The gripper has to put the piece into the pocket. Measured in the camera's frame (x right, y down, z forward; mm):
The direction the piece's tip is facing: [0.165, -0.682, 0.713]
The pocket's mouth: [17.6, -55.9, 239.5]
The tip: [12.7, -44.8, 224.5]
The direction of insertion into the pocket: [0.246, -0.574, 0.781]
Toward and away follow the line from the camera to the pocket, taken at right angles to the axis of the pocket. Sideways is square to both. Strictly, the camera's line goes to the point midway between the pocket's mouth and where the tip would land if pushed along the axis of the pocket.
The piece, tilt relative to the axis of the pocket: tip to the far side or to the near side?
near side

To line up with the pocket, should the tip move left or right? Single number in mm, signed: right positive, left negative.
0.2

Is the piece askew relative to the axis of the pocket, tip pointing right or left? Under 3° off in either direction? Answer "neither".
left
